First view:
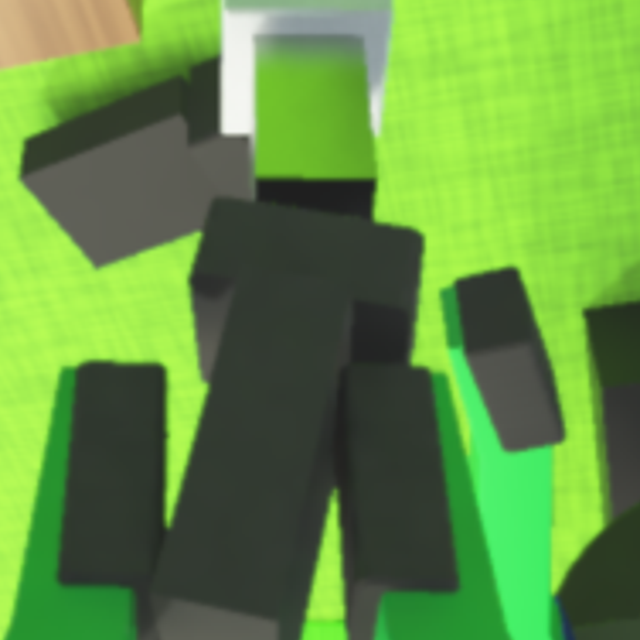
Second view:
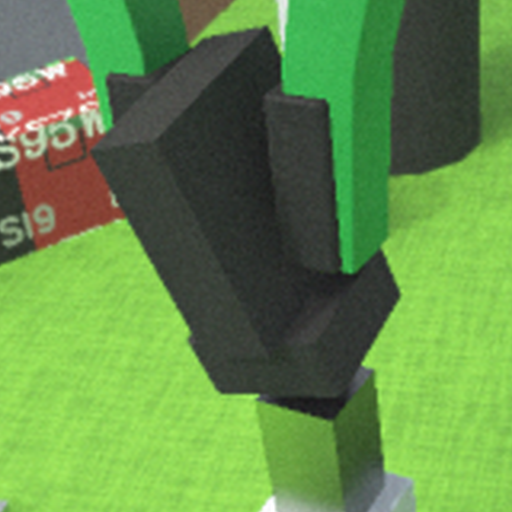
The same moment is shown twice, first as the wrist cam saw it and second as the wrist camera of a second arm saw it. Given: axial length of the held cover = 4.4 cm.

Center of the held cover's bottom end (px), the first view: (316, 272)
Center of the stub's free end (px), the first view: (313, 220)
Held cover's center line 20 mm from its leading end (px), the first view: (277, 433)
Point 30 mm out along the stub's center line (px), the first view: (327, 441)
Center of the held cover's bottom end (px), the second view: (309, 342)
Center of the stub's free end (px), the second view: (315, 384)
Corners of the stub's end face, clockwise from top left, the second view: (299, 349), (375, 368), (332, 422), (254, 400)
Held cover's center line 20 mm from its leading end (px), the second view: (255, 234)
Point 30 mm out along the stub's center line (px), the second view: (292, 212)
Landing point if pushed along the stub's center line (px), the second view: (315, 384)
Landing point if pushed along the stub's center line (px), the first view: (313, 220)

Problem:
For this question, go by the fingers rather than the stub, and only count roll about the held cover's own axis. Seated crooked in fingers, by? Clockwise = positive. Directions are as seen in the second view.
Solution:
-4°

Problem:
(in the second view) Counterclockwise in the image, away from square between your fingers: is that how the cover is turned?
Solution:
Yes

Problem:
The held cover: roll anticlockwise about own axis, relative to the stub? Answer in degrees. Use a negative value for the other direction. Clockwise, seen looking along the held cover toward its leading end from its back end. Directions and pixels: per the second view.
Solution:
3

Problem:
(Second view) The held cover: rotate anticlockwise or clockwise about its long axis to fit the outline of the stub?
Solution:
Clockwise
